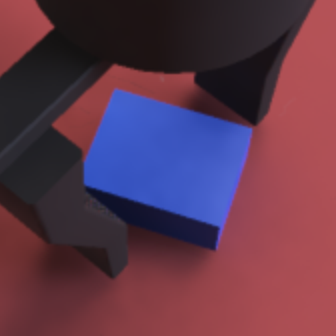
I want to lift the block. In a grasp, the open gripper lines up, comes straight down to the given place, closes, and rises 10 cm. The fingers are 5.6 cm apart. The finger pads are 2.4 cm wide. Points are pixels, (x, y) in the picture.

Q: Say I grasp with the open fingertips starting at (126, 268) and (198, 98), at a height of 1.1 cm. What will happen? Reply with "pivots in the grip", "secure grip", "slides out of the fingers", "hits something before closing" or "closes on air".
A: secure grip
